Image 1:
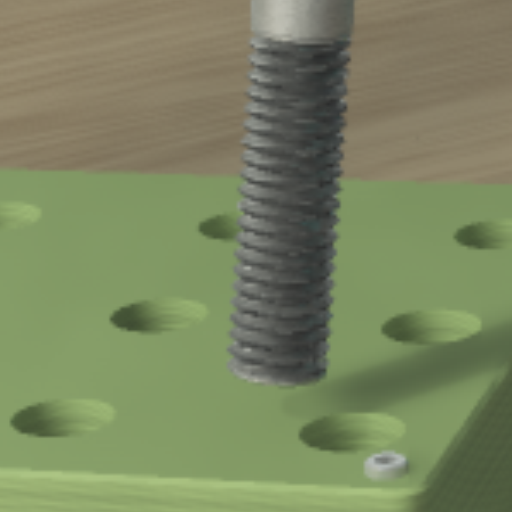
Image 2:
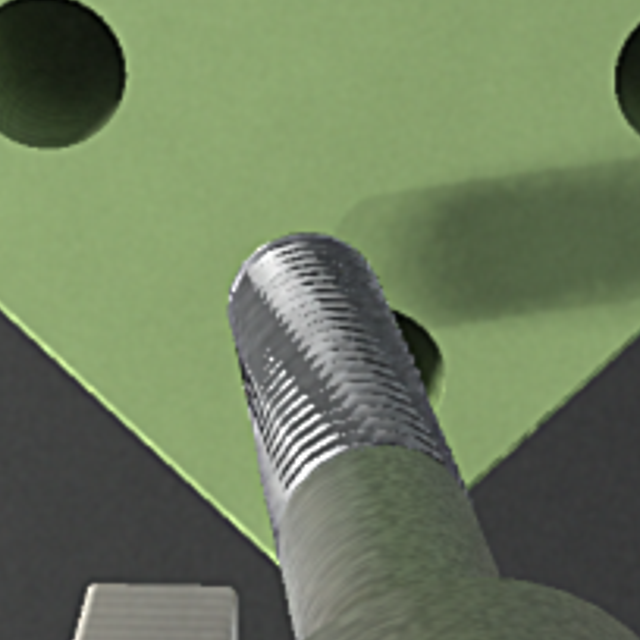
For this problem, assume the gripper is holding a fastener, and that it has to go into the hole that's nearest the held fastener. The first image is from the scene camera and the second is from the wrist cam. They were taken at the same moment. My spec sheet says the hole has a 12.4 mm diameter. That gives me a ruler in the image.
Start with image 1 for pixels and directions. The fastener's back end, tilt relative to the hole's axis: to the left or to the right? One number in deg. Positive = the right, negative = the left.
7.6

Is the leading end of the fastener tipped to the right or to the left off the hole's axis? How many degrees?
7.6° left

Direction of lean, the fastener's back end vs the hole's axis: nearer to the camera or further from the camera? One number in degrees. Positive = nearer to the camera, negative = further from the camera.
-3.5

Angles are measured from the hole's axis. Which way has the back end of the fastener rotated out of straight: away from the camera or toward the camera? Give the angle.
Away from the camera, 3.5°

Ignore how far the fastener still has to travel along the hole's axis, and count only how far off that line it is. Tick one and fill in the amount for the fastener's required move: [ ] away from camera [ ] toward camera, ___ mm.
Toward camera, 5.3 mm

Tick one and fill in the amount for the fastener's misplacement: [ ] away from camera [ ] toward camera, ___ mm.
Away from camera, 5.3 mm

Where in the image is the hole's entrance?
(352, 431)

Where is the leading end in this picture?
(277, 372)

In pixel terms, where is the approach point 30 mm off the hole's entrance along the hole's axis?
(336, 185)

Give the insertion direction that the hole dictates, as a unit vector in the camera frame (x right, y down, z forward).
[0.06, 0.95, 0.31]

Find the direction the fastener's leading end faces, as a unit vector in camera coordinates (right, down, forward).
[-0.07, 0.97, 0.24]

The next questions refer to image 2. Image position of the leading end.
(304, 302)

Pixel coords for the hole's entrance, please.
(369, 379)

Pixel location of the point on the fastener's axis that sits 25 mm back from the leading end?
(344, 431)

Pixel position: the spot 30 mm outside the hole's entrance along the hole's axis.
(362, 543)

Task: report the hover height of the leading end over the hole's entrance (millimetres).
5.9

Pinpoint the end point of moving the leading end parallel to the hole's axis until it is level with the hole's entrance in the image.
(308, 277)

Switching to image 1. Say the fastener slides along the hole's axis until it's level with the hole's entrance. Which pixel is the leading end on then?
(280, 420)

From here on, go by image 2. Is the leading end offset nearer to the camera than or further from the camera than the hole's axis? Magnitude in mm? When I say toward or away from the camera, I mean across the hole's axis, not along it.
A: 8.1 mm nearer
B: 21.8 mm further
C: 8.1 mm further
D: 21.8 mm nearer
A
